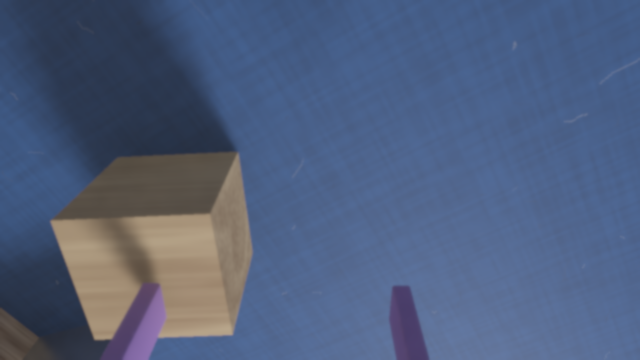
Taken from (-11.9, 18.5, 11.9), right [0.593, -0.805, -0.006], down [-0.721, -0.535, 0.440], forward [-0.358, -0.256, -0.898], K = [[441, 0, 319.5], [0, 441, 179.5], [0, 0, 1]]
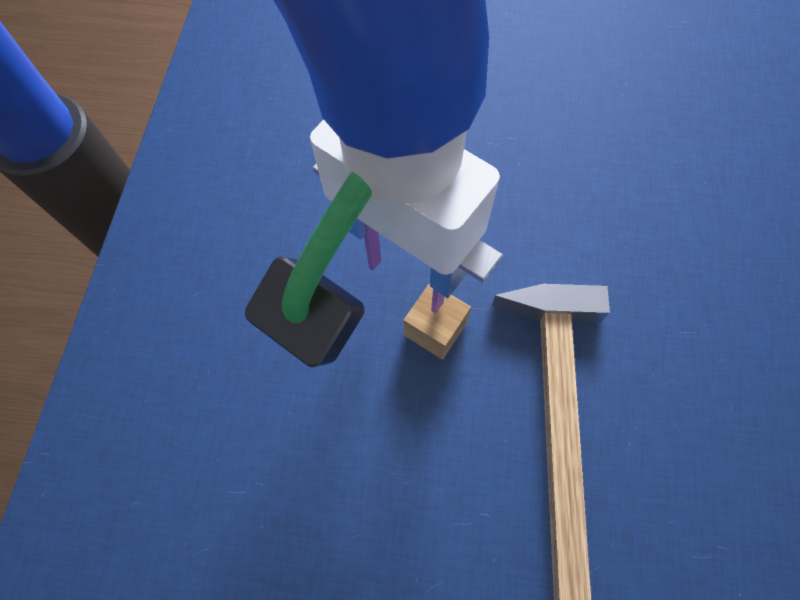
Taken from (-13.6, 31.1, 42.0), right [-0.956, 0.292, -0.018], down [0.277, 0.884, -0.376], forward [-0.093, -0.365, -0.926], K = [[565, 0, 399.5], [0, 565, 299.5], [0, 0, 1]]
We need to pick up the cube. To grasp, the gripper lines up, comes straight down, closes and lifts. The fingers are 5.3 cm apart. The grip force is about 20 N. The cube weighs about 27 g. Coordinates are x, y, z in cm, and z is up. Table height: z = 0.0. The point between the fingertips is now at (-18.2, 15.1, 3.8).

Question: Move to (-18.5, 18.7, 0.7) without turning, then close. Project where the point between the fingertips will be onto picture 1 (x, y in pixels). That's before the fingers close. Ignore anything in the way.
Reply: (178, 170)

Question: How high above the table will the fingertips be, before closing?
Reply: 0.7 cm

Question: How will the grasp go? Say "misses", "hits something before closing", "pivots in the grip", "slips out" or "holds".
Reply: holds

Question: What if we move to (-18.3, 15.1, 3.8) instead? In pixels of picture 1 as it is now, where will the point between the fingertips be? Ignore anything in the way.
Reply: (276, 302)

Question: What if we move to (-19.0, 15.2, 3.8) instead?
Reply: (256, 319)

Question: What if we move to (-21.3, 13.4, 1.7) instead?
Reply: (276, 341)
